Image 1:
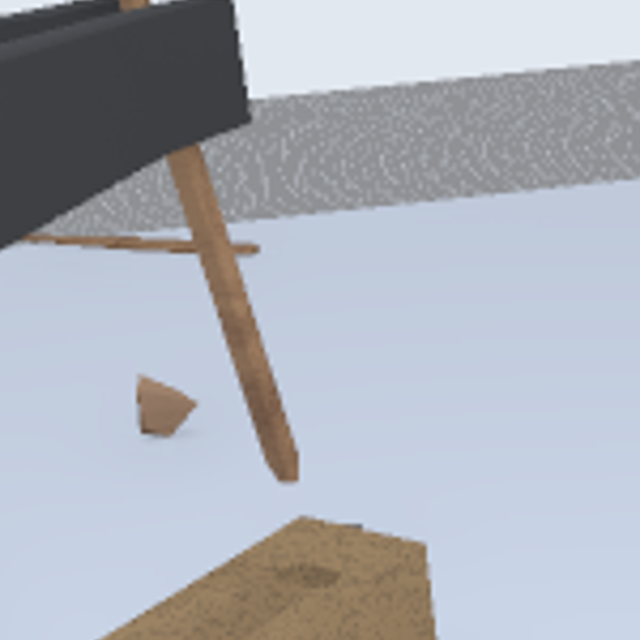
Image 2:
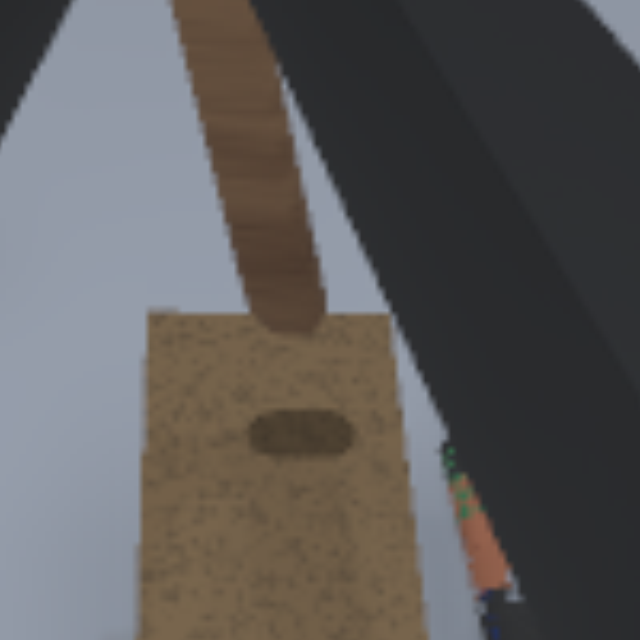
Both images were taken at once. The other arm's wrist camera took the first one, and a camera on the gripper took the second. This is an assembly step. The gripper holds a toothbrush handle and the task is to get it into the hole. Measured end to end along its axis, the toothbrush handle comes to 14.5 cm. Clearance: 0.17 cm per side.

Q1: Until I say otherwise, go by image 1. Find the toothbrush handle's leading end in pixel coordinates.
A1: (289, 480)
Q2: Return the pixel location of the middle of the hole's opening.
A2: (309, 575)
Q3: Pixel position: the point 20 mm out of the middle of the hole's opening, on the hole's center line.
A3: (293, 471)
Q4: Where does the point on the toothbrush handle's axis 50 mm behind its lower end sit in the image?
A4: (196, 193)
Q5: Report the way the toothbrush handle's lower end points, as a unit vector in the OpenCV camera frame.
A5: [0.25, 0.90, 0.35]
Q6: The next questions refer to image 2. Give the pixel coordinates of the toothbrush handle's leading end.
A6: (292, 328)
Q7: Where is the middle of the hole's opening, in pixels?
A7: (301, 433)
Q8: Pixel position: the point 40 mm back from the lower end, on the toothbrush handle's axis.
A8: (227, 46)
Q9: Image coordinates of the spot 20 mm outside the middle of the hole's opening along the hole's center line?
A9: (315, 319)
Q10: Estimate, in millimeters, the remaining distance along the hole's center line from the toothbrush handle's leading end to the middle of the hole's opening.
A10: 17 mm
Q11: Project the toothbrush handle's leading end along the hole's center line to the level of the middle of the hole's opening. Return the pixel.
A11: (281, 427)
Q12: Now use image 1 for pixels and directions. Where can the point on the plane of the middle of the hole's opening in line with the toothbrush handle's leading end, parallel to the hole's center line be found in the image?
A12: (303, 570)
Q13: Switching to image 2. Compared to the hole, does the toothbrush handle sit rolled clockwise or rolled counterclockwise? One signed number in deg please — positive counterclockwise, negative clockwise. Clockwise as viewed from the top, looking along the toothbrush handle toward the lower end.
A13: -19
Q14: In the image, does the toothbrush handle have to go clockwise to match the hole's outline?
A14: No.
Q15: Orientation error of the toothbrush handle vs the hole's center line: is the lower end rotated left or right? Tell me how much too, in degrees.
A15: Right, 12°
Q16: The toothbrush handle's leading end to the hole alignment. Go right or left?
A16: Right
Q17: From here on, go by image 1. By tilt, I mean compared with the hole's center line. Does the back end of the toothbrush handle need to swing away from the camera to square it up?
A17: No
